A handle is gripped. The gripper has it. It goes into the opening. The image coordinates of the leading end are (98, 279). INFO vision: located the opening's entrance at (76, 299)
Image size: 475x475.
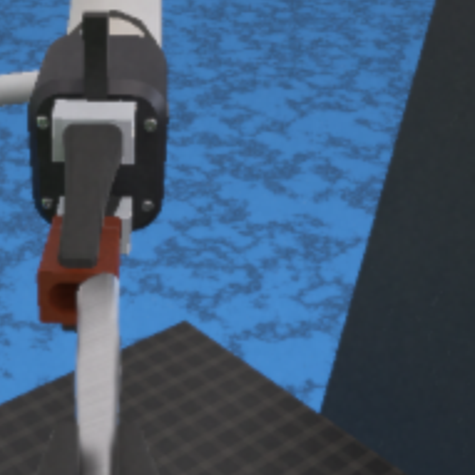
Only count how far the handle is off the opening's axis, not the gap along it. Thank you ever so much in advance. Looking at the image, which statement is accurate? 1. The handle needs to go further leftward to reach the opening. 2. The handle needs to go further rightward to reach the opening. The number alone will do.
1

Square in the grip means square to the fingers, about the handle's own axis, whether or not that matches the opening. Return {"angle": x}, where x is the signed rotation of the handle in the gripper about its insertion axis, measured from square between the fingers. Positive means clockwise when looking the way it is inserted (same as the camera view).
{"angle": -24}

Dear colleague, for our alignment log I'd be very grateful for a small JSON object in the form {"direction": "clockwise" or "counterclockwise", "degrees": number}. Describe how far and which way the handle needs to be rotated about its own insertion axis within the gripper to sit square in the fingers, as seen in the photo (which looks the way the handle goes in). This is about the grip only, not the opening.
{"direction": "clockwise", "degrees": 24}

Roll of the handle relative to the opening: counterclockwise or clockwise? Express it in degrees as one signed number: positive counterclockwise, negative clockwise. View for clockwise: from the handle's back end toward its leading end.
+24

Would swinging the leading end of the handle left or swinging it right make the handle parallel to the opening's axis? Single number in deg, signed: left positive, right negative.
-3

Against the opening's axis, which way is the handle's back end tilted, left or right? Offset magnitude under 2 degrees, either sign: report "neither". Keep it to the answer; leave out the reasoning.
right

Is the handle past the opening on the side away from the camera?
No

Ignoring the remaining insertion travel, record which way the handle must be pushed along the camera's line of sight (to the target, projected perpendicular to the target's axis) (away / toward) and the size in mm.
Away, 14 mm

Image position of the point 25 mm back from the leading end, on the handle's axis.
(98, 322)

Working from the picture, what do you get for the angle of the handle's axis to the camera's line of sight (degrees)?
26 degrees

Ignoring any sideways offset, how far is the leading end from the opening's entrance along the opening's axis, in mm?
13 mm

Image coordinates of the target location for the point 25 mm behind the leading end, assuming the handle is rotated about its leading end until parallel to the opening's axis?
(92, 321)

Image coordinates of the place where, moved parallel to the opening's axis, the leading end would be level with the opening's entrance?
(100, 261)

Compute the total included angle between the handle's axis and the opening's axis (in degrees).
3 degrees
